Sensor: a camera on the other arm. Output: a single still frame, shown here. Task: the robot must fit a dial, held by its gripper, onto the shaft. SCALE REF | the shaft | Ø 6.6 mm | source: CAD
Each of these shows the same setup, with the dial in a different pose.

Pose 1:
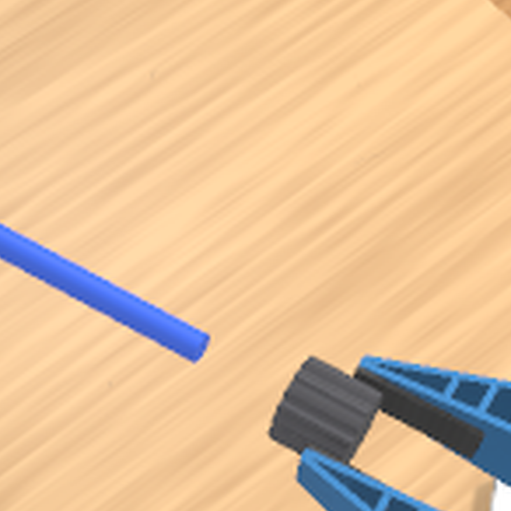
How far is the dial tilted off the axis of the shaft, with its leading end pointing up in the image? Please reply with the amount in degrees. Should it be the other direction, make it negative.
0
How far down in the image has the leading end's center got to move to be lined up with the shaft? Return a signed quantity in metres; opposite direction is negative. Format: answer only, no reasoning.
0.0000
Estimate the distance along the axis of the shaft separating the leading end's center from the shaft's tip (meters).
0.0215 m

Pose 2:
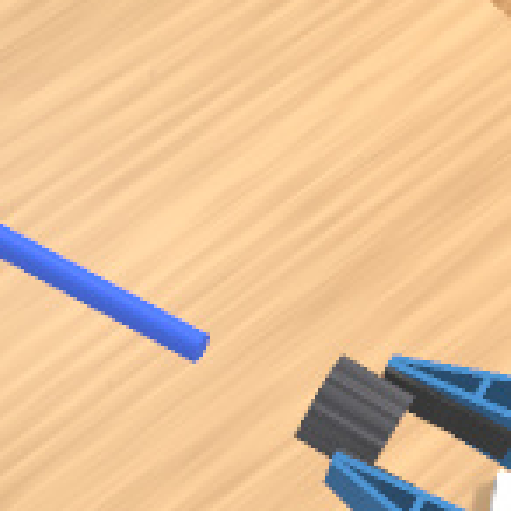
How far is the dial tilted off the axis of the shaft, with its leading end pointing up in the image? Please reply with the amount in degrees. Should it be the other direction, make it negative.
2
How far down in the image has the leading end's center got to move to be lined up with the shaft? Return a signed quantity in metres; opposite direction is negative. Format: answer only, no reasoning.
0.0028
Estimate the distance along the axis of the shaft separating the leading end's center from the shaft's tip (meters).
0.0273 m

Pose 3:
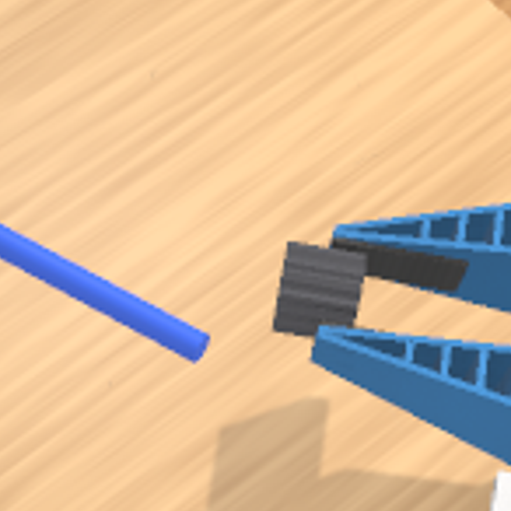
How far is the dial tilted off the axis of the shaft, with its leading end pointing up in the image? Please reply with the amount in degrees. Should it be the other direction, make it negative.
-17
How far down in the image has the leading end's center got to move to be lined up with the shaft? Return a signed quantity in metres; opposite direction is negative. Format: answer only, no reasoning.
0.0190
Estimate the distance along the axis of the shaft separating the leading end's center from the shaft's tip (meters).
0.0065 m

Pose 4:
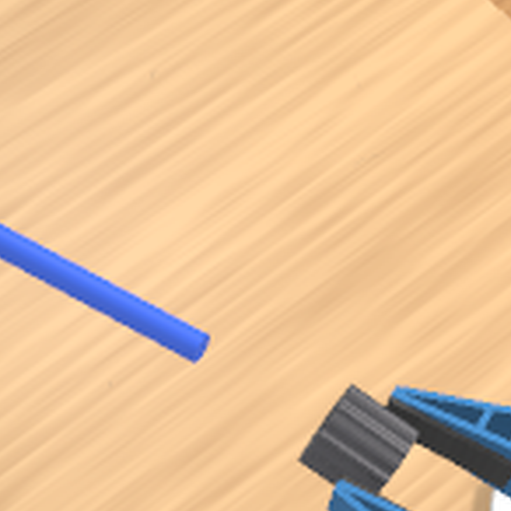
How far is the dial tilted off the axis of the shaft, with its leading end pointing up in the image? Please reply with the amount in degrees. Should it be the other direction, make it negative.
7
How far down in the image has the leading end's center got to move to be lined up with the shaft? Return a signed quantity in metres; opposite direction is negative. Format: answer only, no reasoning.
-0.0013
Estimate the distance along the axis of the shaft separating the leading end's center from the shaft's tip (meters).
0.0305 m

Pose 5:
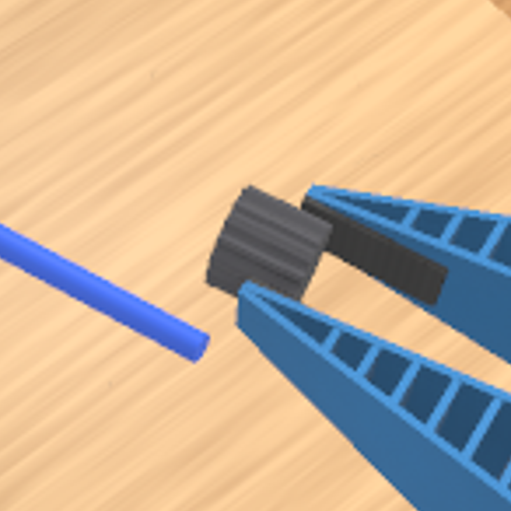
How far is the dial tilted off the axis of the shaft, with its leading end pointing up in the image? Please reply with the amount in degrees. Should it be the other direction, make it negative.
-2
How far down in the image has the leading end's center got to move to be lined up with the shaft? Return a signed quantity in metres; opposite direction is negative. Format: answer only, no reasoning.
0.0214
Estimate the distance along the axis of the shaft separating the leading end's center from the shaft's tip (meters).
0.0019 m

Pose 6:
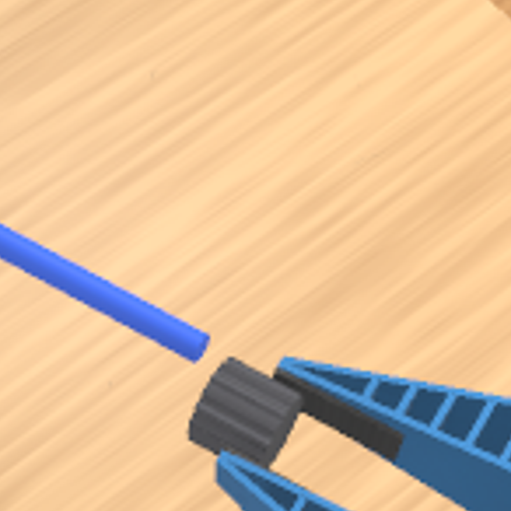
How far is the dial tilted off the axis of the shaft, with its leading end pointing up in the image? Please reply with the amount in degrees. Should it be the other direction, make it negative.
0
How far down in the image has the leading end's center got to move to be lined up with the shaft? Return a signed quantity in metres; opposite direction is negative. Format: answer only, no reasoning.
-0.0080
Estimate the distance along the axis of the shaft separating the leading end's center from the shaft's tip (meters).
0.0079 m
